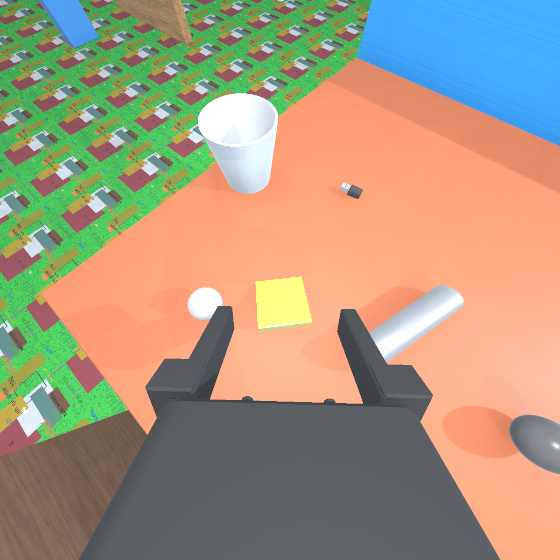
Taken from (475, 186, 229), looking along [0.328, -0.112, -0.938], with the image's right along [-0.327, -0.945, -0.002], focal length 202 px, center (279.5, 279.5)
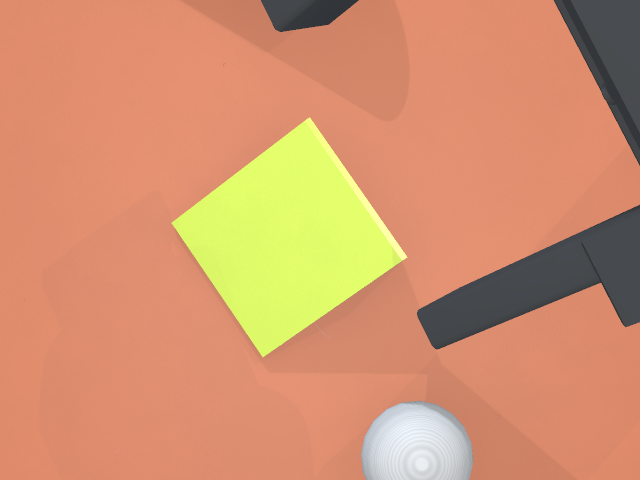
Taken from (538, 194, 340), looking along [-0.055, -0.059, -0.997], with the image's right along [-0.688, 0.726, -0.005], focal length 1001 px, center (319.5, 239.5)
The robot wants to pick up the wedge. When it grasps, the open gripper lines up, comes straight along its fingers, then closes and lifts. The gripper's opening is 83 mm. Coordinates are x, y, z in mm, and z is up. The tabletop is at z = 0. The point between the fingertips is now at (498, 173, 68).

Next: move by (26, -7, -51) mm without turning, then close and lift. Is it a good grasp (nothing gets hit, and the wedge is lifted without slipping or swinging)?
Yes.
